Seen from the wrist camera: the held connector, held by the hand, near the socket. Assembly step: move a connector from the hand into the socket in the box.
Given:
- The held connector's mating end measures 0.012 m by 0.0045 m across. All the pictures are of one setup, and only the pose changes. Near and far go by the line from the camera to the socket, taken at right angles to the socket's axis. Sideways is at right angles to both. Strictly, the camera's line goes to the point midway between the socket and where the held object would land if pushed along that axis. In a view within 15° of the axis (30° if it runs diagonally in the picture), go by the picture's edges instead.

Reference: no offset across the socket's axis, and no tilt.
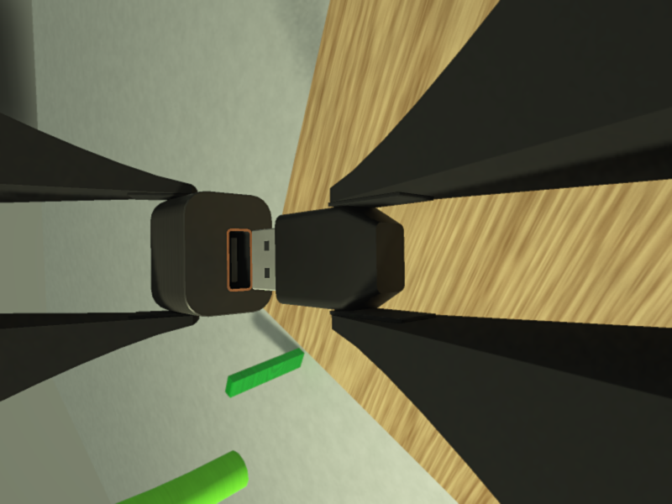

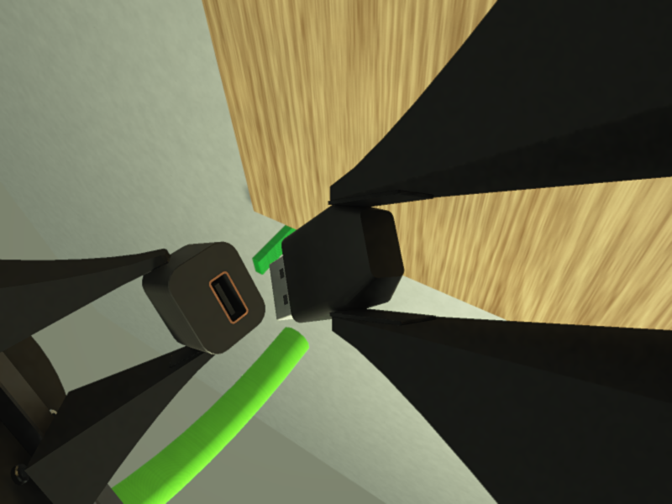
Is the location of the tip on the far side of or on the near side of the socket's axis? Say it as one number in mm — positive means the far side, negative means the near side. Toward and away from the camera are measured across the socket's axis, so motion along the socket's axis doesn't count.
-4.9

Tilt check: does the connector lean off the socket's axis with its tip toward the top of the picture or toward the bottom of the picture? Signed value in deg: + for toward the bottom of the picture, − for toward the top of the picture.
+13

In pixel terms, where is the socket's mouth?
(229, 297)

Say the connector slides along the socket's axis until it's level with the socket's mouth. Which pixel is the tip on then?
(213, 286)

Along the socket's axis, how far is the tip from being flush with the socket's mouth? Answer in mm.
31.3 mm

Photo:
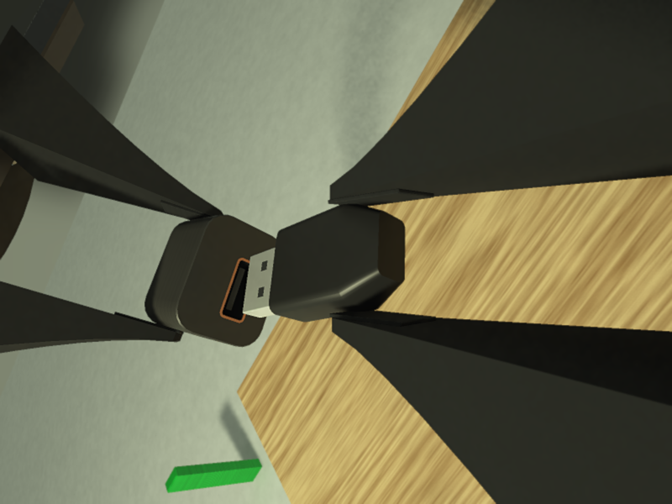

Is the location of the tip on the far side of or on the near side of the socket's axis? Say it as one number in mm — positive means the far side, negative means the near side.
-2.3

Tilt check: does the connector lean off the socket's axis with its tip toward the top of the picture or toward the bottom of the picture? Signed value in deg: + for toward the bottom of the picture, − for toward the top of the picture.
+12

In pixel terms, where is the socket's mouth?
(240, 290)

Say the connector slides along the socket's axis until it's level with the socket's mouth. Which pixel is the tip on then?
(231, 285)

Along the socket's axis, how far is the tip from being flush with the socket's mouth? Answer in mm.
9.8 mm

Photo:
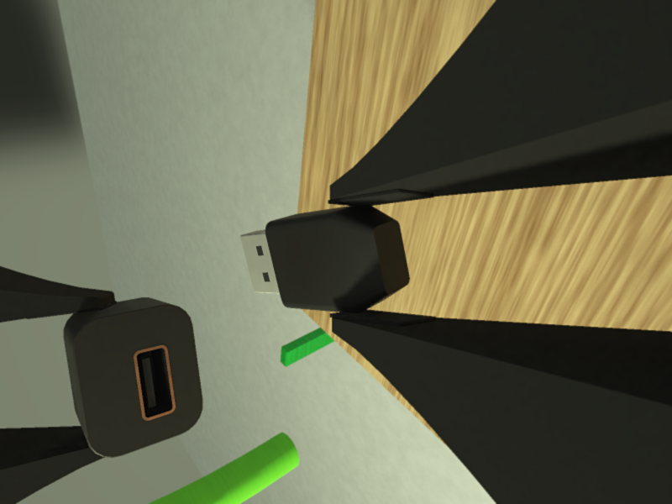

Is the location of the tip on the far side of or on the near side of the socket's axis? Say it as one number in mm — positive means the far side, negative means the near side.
+7.7

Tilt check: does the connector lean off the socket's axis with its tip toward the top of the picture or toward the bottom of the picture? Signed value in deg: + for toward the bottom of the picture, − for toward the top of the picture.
+5

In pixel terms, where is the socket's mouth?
(155, 382)

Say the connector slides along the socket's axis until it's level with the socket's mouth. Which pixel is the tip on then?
(241, 261)

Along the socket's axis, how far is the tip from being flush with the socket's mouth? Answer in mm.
7.0 mm

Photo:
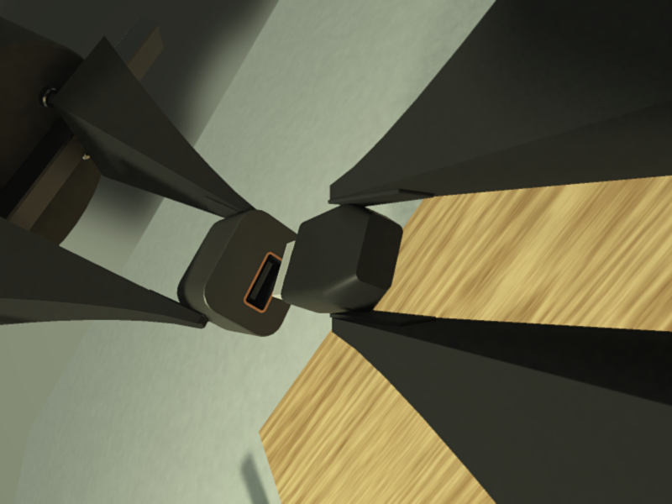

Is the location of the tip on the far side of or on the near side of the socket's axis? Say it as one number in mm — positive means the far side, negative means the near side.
-0.5

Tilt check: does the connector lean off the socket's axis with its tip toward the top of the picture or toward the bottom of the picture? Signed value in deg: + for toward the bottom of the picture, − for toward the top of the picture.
+4

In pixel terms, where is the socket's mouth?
(266, 282)

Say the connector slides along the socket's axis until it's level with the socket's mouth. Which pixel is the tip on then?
(264, 273)

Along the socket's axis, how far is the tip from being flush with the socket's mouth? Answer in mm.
11.5 mm

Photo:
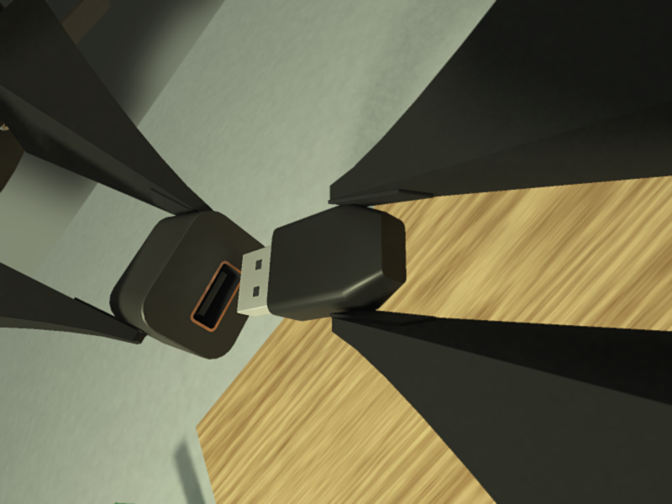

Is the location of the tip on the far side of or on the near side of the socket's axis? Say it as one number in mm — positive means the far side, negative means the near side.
+3.8

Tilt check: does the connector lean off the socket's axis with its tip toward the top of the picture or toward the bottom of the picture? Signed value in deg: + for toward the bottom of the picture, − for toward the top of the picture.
+13

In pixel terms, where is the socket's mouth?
(218, 295)

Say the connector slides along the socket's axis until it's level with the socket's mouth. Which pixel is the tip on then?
(236, 284)

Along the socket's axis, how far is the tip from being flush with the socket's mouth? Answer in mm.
4.5 mm

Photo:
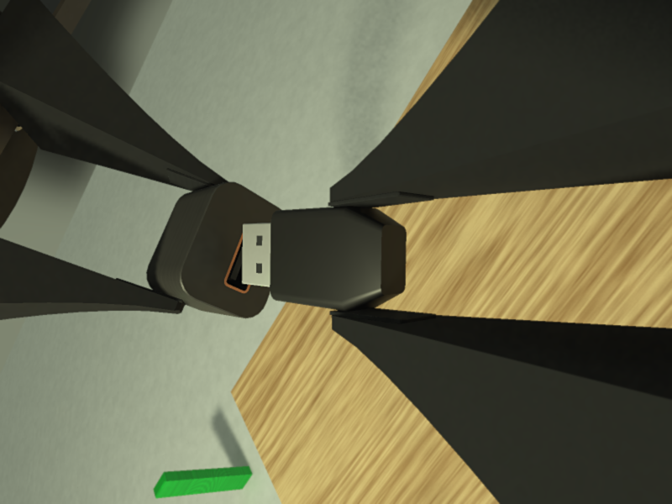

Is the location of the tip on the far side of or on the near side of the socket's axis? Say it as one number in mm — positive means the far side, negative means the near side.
-2.6

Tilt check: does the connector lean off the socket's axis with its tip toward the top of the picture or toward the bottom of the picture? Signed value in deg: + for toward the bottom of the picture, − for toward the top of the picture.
-3

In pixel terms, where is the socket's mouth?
(246, 260)

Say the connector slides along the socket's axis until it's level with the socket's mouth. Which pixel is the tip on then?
(235, 254)

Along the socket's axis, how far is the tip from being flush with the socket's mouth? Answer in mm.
6.4 mm

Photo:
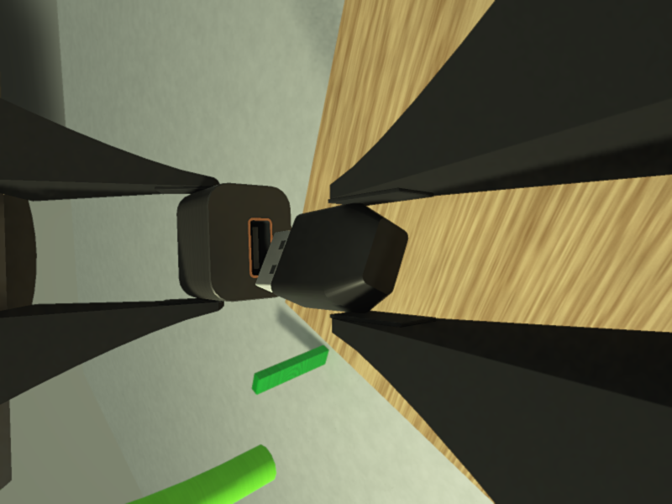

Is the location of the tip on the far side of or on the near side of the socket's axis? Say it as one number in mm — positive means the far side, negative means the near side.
-3.0

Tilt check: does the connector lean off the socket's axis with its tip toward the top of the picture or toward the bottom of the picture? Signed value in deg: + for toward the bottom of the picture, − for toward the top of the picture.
+1

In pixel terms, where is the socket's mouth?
(260, 247)

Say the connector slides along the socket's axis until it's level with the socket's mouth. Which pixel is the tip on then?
(250, 262)

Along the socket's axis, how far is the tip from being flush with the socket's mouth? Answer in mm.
10.3 mm
